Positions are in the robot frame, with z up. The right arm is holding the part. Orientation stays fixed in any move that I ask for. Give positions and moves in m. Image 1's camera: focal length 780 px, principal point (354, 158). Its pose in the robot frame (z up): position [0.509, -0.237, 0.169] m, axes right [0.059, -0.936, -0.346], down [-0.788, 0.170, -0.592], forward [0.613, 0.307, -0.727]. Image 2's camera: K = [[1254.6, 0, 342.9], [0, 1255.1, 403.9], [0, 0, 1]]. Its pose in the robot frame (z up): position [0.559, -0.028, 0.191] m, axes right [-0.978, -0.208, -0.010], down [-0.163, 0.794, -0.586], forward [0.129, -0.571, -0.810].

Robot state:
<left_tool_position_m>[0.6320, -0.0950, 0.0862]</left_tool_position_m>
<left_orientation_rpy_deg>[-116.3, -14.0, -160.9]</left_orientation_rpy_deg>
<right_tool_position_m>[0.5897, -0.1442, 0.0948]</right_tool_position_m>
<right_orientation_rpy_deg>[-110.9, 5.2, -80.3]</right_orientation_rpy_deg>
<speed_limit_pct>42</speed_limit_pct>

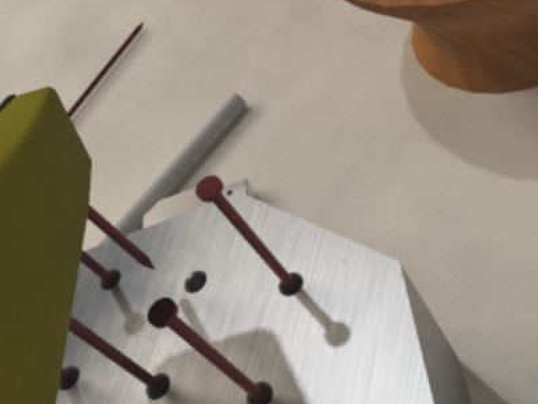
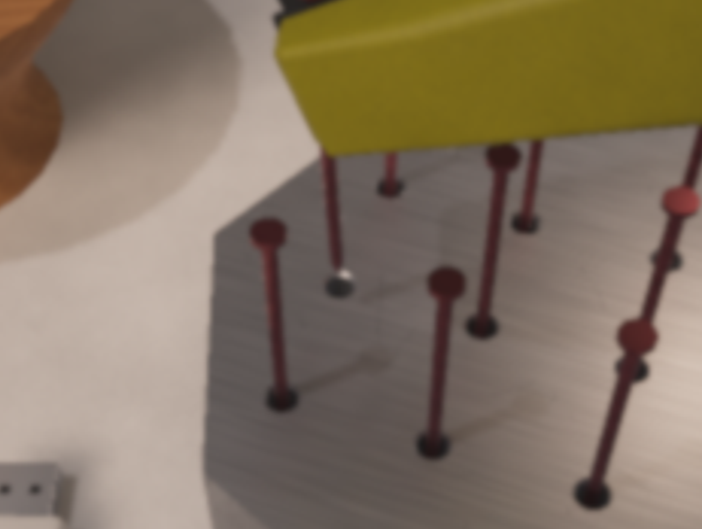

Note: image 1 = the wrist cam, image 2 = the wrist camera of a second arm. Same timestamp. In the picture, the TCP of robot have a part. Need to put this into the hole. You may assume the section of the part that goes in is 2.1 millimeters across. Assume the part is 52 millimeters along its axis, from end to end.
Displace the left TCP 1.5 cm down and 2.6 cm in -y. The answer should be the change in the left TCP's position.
[0.0000, -0.0260, -0.0150]
